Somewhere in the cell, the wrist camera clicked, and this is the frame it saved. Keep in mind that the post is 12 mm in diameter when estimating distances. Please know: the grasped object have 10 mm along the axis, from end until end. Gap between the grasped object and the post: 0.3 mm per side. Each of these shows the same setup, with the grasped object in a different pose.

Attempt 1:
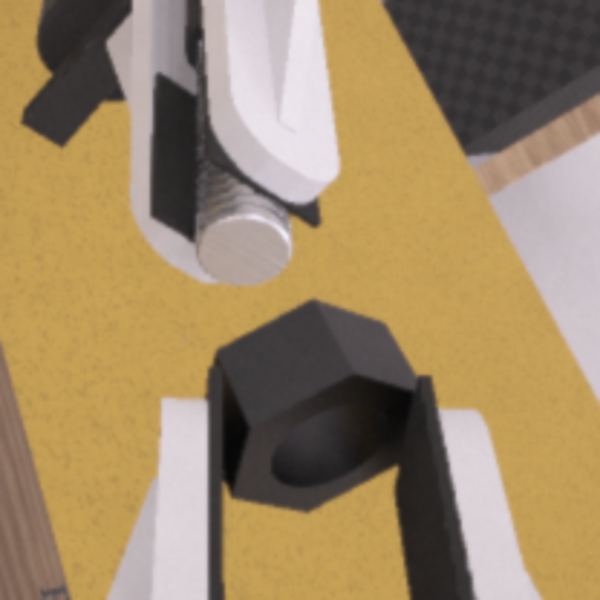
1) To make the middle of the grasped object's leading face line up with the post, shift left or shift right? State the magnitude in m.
left, 0.005 m
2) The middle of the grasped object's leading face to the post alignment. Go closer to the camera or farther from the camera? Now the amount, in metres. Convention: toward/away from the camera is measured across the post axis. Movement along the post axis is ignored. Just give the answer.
farther, 0.003 m
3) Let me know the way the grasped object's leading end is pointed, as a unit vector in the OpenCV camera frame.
[-0.32, -0.63, 0.71]

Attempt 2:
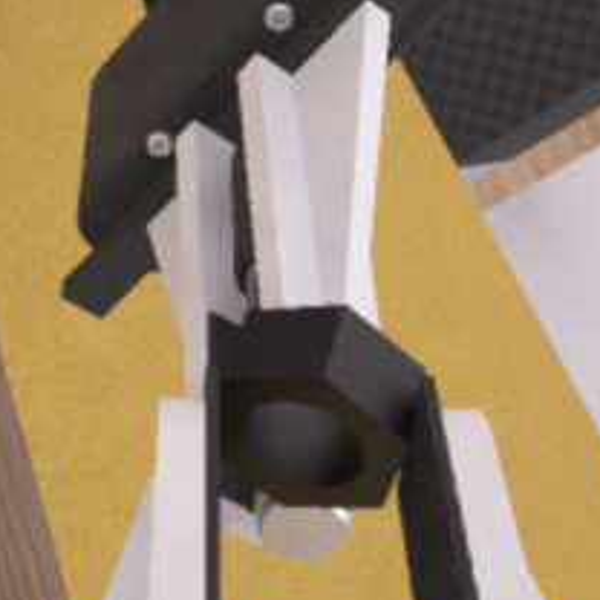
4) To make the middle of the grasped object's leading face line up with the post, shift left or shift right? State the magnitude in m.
left, 0.004 m
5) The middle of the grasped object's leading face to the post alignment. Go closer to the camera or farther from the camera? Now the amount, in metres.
farther, 0.032 m
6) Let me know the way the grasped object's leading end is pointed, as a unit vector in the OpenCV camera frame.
[0.31, -0.60, 0.73]

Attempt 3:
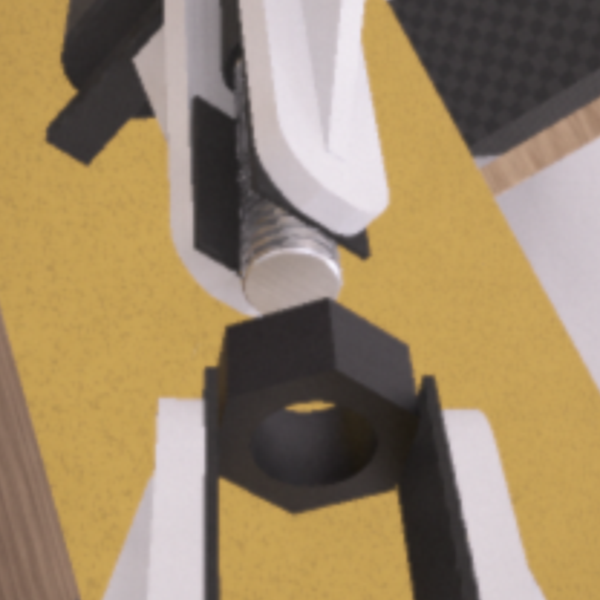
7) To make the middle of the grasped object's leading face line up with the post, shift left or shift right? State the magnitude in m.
left, 0.001 m
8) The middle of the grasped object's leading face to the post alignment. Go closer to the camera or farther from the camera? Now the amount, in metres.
farther, 0.002 m
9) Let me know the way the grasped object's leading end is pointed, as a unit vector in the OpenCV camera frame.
[0.01, -0.60, 0.80]

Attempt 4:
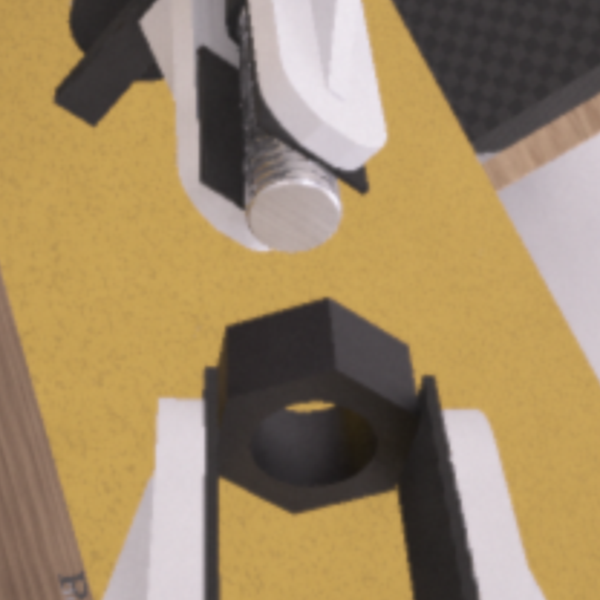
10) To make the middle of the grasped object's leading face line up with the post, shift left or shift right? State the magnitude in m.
0.000 m
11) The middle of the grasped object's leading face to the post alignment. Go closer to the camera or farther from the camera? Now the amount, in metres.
0.000 m
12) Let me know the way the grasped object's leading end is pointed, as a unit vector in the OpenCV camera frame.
[0.01, -0.60, 0.80]

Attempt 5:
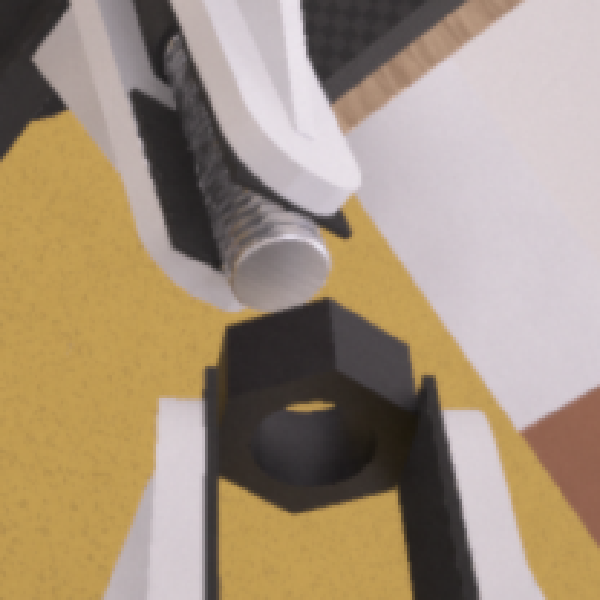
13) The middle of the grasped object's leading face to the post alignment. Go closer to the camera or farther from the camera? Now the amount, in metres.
closer, 0.003 m
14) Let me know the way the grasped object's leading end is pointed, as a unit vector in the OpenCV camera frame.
[0.01, -0.60, 0.80]
